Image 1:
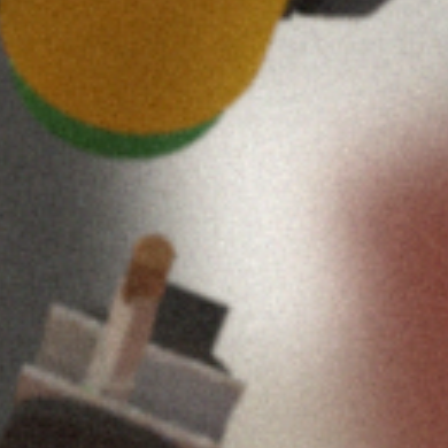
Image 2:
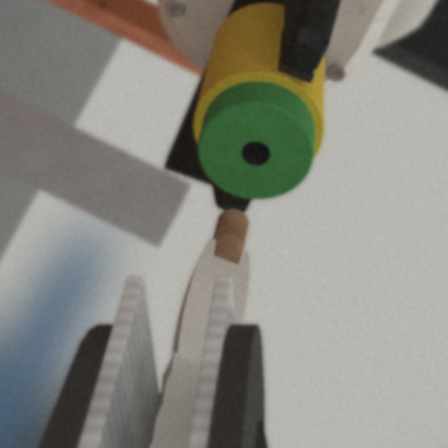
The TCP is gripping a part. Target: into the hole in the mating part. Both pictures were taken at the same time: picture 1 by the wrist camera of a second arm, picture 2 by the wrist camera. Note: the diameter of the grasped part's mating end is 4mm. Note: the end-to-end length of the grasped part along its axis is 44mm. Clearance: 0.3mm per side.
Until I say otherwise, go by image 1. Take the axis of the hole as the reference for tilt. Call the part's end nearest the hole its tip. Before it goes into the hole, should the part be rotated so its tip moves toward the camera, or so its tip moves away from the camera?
It should be rotated so its tip moves toward the camera.
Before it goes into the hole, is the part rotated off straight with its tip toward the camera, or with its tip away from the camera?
It's rotated with its tip away from the camera.
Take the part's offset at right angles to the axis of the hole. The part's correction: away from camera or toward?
Away from the camera.
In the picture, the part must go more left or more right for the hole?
More left
